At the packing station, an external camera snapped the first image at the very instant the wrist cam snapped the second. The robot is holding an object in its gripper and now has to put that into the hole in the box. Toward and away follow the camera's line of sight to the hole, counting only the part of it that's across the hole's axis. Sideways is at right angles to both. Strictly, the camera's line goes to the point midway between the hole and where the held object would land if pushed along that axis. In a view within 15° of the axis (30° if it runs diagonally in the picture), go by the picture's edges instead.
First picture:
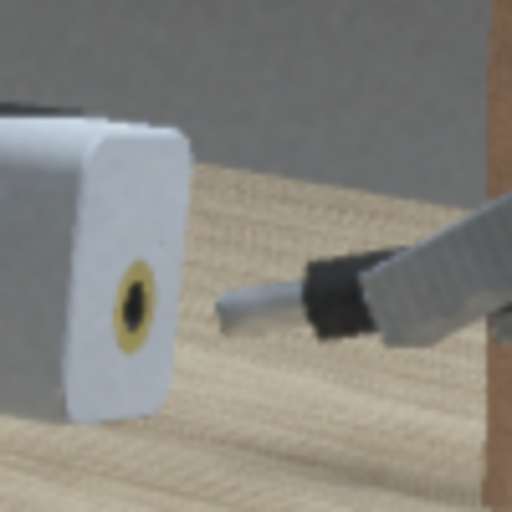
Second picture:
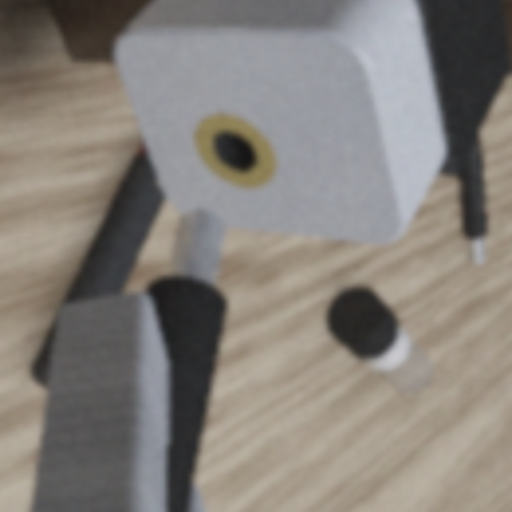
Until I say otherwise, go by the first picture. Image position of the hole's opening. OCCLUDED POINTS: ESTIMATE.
(134, 307)
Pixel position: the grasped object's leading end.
(220, 316)
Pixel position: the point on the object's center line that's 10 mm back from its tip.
(306, 303)
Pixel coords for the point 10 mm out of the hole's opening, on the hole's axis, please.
(214, 317)
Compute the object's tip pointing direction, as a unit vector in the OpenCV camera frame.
[-0.97, 0.15, 0.19]
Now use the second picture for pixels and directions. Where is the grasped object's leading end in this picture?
(203, 220)
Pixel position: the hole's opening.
(234, 151)
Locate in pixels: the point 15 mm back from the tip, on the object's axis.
(179, 331)
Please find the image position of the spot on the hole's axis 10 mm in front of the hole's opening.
(194, 204)
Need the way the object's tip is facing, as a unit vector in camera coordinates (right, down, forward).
[0.20, -0.77, 0.60]
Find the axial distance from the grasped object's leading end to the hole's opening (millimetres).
9.5
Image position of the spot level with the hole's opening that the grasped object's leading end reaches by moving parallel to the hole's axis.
(240, 169)
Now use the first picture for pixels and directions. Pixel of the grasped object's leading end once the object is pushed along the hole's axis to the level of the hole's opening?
(144, 306)
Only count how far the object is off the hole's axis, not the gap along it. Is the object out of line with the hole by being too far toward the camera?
No
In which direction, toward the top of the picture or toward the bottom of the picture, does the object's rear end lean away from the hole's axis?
Up
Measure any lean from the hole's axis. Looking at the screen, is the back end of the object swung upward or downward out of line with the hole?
upward
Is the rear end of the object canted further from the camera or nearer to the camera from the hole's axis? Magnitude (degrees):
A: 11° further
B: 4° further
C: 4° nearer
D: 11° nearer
A
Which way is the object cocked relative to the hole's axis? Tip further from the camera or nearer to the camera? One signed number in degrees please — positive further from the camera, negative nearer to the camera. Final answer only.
-11
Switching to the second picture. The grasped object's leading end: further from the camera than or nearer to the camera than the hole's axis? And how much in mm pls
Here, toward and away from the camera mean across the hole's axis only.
1.9 mm further
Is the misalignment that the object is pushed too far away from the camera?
Yes
